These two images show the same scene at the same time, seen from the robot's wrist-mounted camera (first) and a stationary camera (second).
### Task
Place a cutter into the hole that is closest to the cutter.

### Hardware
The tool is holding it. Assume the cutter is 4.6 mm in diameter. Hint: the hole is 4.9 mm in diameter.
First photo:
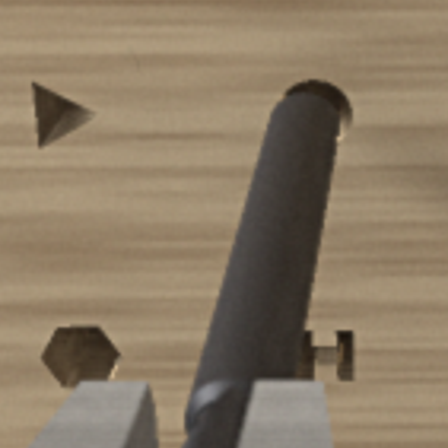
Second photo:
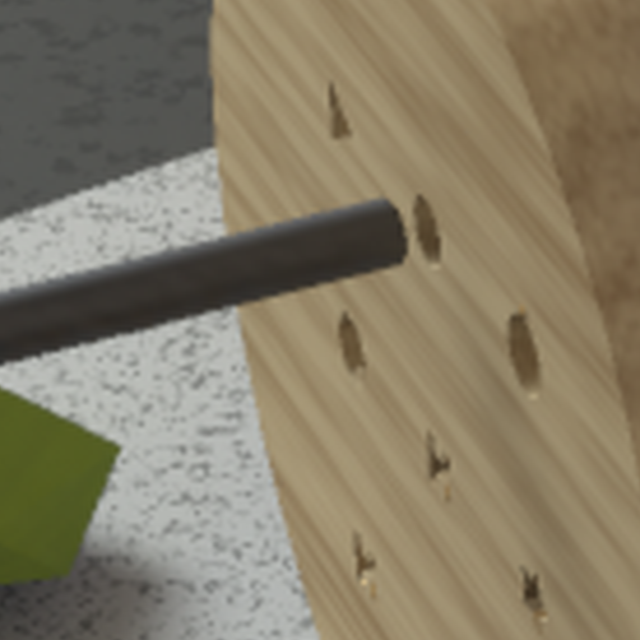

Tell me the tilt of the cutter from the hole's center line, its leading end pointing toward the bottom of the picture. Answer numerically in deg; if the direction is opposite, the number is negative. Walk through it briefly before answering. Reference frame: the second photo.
Leading end at (397, 229)
20 mm back along its center line: (101, 303)
If it were straight, that would be at (100, 294)
The difference has a component of 8.7 px toward the bottom of the picture
At about 15.88 px/mm, that's 8.7 / 15.88 = 0.5 mm
Its back end leans asin(0.5 / 20) = 1° that way, so its leading end points toward the top of the picture
=> -1
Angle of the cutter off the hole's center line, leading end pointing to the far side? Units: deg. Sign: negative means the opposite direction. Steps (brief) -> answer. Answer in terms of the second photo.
Leading end at (397, 229)
20 mm back along its center line: (101, 303)
If it were straight, that would be at (100, 294)
The difference has a component of 0.6 px to the far side
At about 3.56 px/mm, that's 0.6 / 3.56 = 0.2 mm
Its back end leans asin(0.2 / 20) = 1° that way, so its leading end points to the near side
=> -1
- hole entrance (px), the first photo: (315, 114)
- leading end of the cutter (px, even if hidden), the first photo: (305, 121)
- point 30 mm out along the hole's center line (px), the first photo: (240, 415)
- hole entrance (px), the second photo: (427, 231)
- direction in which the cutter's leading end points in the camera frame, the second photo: [0.89, -0.27, 0.36]
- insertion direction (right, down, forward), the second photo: [0.90, -0.24, 0.37]
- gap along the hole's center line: 1.9 mm
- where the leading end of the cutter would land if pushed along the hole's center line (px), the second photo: (424, 223)
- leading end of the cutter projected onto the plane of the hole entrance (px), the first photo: (308, 109)
